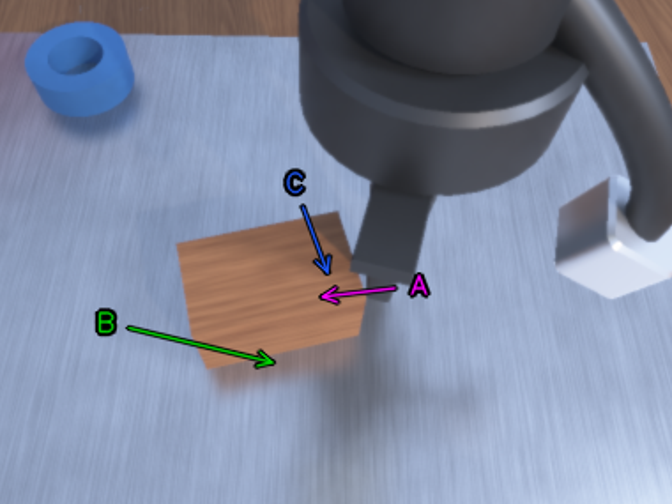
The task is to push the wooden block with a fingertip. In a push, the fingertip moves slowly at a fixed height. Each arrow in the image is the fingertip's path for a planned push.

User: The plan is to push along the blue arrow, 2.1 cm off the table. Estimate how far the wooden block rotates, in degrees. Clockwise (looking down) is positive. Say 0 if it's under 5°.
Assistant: 34
